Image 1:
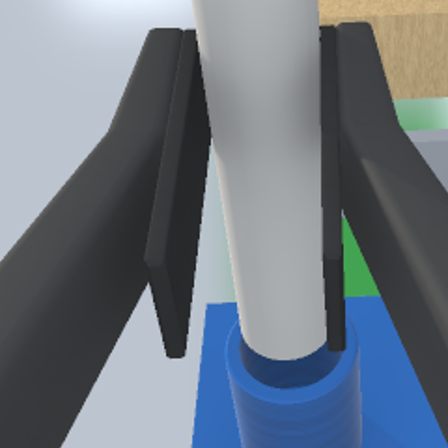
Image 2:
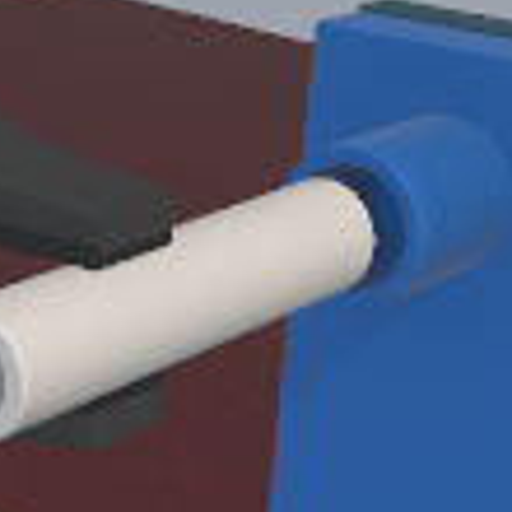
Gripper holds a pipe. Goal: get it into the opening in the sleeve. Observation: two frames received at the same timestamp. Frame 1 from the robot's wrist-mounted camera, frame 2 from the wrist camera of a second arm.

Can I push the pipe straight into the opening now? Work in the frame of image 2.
Yes. It's lined up and straight, so slide it straight in.

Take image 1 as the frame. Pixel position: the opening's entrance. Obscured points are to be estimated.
(291, 344)

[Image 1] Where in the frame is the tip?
(287, 321)

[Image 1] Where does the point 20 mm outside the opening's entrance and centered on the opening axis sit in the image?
(281, 253)

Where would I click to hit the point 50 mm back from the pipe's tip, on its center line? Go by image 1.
(259, 38)

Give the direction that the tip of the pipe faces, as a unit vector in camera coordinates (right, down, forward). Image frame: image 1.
[0.01, 0.76, 0.65]

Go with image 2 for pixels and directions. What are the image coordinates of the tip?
(323, 235)

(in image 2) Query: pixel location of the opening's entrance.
(346, 229)

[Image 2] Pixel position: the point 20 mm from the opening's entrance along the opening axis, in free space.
(260, 261)

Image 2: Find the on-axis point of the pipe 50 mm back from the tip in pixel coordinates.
(80, 332)

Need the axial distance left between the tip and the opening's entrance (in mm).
5.5 mm

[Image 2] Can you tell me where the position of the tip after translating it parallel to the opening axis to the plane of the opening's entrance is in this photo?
(346, 227)

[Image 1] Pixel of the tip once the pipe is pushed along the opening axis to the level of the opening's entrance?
(290, 344)

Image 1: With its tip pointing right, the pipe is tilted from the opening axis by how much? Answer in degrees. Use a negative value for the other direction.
-1
